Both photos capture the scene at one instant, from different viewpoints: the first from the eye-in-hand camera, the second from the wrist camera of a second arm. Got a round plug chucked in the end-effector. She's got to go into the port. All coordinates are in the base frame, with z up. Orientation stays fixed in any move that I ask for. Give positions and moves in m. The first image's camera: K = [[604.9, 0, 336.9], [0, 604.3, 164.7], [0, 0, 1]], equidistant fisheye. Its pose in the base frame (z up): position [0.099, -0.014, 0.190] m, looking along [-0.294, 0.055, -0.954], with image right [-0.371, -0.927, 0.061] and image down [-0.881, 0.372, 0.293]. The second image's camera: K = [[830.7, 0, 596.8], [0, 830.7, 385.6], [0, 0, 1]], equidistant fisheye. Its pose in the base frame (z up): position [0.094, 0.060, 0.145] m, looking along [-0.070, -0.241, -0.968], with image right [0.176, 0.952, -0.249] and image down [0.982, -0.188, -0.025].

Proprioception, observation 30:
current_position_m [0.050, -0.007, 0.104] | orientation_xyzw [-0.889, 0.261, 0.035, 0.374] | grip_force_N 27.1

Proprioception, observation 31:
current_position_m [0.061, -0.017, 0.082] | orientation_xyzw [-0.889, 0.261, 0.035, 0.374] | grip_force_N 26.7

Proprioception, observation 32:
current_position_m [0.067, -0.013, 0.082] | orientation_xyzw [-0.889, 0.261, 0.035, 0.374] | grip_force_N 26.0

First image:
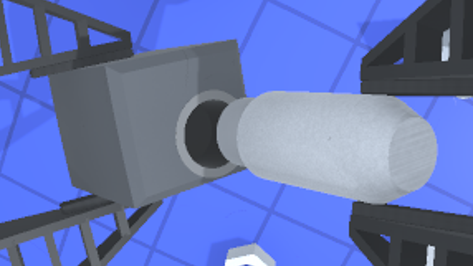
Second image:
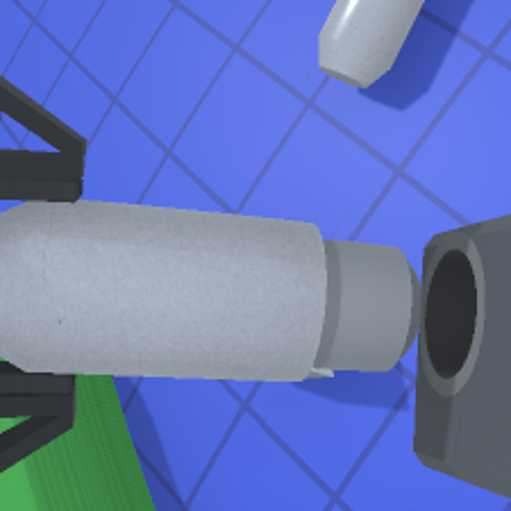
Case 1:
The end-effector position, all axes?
[0.067, -0.013, 0.082]
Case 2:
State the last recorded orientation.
[-0.889, 0.261, 0.035, 0.374]
